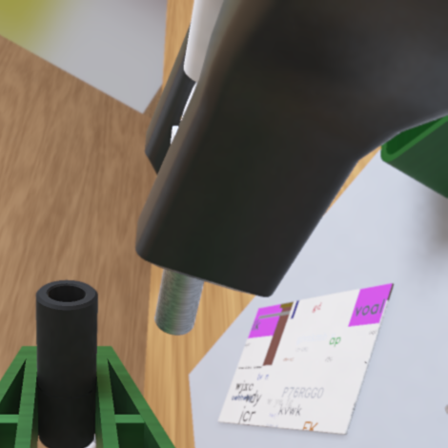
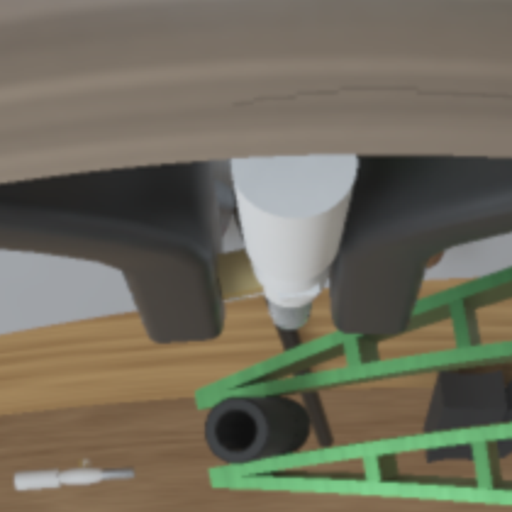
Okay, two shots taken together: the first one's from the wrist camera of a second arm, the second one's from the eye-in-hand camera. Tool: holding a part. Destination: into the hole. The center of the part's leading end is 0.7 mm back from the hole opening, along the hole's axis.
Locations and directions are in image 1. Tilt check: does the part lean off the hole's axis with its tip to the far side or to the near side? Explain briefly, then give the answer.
If it were straight, the part would be seen about 61° from end-on
It's seen about 48° from end-on
Its back end leans 61 - 48 = 13° to the near side, so its tip points to the far side
Answer: Far side
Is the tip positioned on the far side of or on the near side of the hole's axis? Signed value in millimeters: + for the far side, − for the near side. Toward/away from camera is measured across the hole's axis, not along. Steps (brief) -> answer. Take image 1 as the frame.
Image 1: tip at (174, 322), hole at (66, 292)
Image 2: tip at (290, 310), hole at (236, 430)
Let g be the gap along the axis, d the offset away from image 1's camera, and s the offset to the right in image 1
s ≈ 13.8 mm
In image 1 it looks -3.6 mm out along the axis: 0.89 g + 0.45 d - 0.04 s = -3.6
In image 2 it looks -7.7 mm out along the axis: 0.28 g + 0.96 d = -7.7
Solving: g = 0.7 mm, d = -8.2 mm
Answer: -8.2
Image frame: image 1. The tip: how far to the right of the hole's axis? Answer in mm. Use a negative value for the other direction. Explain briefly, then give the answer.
Tip at (174, 322), hole at (66, 292)
Gap along the axis ≈ 0.7 mm
Pushed straight in, it lands at (173, 327)
Its miss has a component of 107.7 px right
Scale that way ≈ 7.8 px/mm
Offset = 107.7 / 7.8 = 13.8 mm
Answer: 13.8
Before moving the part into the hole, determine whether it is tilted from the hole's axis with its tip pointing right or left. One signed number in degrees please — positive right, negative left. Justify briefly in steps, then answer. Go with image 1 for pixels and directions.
Tip at (174, 322)
10 mm back along its center line: (187, 258)
If it were straight, that would be at (179, 247)
The difference has a component of 6.4 px right
At about 8.77 px/mm, that's 6.4 / 8.77 = 0.7 mm
Its back end leans asin(0.7 / 10) = 4° that way, so its tip points left
Answer: -4
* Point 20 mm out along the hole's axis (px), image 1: (67, 146)
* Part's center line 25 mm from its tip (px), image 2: (291, 258)
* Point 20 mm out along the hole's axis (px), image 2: (180, 436)
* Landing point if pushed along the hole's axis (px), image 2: (291, 310)
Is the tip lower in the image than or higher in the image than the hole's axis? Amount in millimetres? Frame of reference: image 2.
Higher, 14.5 mm
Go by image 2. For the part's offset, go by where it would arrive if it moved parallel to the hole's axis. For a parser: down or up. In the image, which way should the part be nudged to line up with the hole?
down
